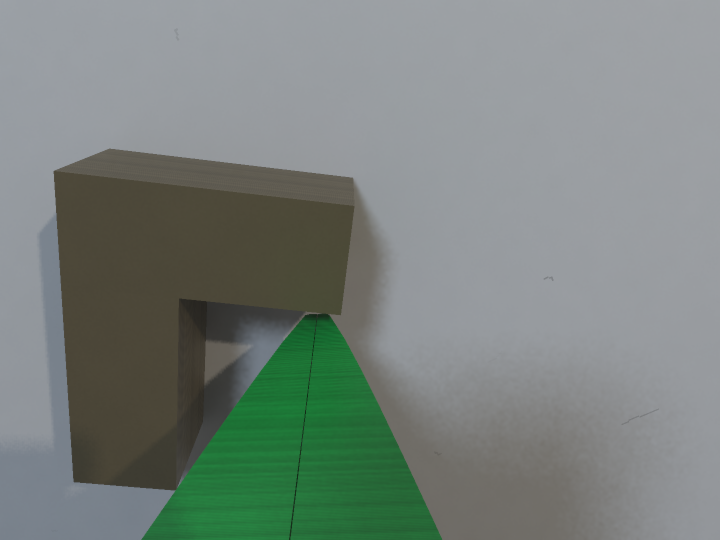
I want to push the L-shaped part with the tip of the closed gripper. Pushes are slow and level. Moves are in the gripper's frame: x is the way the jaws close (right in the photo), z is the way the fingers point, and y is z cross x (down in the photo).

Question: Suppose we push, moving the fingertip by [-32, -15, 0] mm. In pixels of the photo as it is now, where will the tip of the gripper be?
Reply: [198, 273]

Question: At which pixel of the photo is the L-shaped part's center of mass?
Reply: [182, 294]

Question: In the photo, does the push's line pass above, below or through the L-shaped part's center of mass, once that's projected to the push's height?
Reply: Above it

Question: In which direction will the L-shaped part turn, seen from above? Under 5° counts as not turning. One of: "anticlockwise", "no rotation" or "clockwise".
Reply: anticlockwise

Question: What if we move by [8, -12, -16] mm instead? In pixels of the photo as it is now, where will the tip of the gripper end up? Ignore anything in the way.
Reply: [346, 304]
